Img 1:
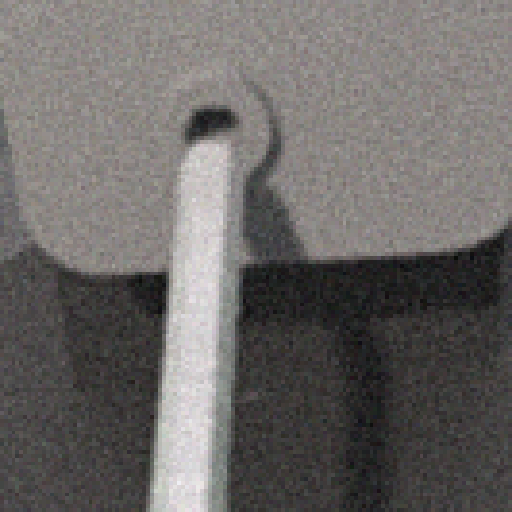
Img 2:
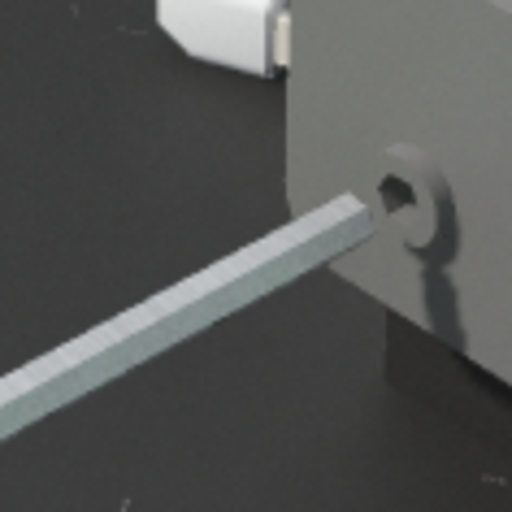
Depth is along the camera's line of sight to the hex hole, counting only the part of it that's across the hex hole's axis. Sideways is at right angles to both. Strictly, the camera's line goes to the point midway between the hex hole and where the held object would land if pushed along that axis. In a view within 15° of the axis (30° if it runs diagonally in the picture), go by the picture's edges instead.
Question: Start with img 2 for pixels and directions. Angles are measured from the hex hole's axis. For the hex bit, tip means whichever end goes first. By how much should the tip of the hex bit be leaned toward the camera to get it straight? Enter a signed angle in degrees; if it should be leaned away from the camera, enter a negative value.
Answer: -4°

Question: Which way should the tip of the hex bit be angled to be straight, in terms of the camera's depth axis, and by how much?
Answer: Away from the camera, 4°
